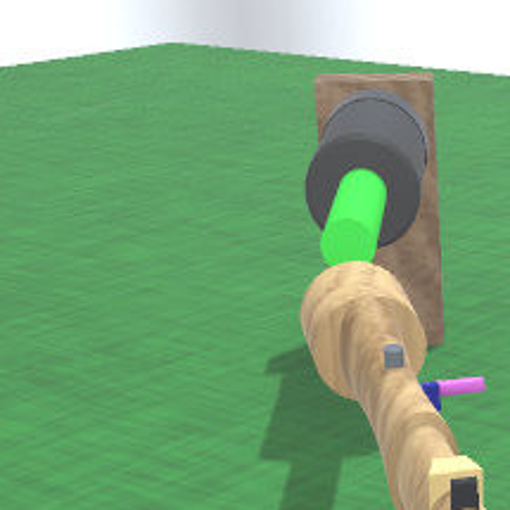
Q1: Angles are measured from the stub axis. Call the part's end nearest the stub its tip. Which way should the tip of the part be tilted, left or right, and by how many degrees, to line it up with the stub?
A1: Right, 15 degrees
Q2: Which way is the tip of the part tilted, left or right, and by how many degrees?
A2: Left, 15 degrees
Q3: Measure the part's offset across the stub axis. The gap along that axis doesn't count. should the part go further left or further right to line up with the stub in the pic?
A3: further left
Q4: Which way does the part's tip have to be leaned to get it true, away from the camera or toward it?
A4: Away
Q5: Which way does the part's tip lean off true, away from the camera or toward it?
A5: Toward
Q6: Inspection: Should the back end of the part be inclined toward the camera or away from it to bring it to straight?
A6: The back end should be inclined 3° toward the camera.
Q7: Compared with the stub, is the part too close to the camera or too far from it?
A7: Too far
